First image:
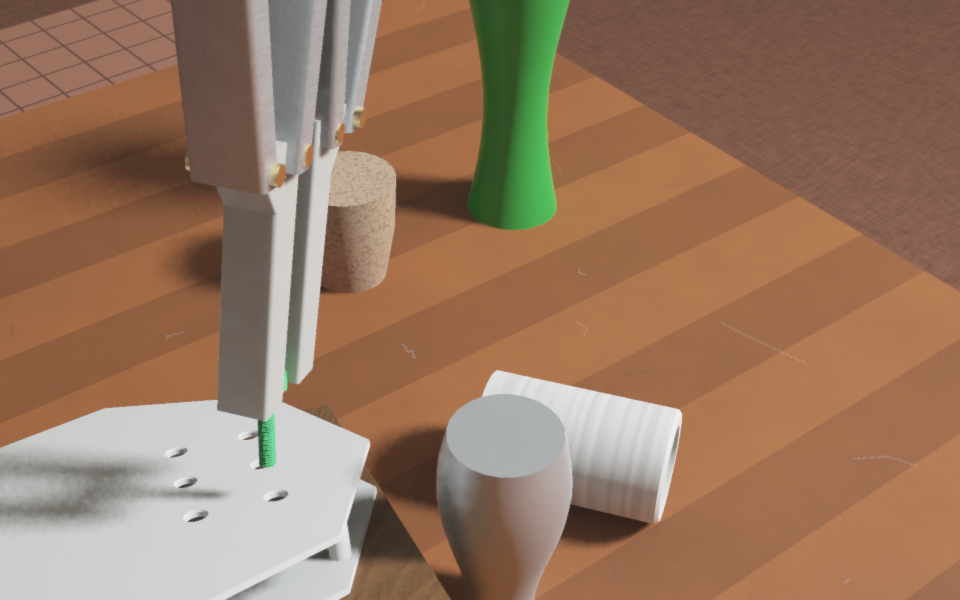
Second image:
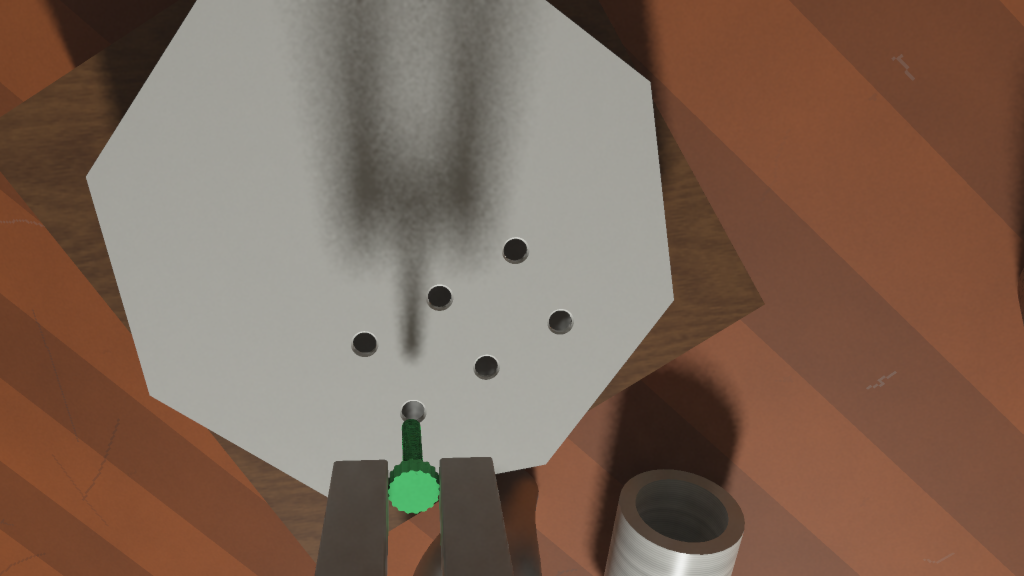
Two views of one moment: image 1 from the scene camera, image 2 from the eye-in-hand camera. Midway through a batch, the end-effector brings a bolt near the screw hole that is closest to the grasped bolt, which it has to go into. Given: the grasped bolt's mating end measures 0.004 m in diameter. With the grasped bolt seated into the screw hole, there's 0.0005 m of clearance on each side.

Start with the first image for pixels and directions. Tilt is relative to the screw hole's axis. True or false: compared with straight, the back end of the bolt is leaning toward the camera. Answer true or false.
true

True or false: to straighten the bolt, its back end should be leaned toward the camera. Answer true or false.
false

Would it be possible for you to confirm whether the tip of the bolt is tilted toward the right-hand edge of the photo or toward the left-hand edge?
It is tilted toward the left-hand edge.
